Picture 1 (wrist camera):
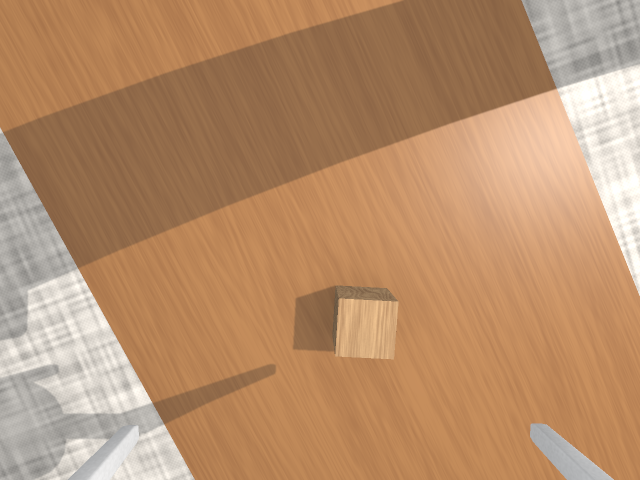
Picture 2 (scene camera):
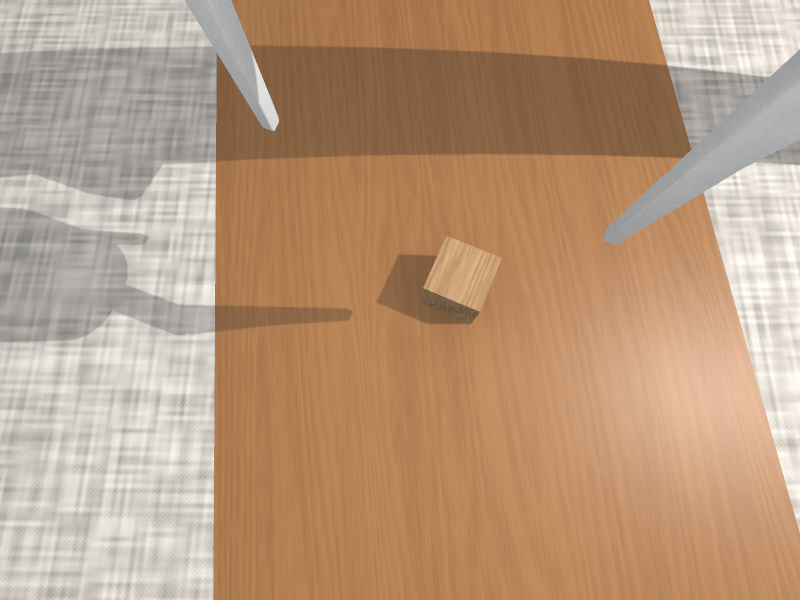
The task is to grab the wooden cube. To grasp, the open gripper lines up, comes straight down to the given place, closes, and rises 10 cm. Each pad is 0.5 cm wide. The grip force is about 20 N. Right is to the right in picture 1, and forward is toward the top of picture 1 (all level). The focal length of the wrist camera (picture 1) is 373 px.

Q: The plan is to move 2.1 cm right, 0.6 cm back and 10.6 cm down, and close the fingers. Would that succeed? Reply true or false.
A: true

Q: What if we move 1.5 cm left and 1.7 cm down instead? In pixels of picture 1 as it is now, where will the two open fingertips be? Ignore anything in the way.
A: [115, 400] and [453, 399]

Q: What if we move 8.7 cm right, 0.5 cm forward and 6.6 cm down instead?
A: [396, 333] and [634, 332]
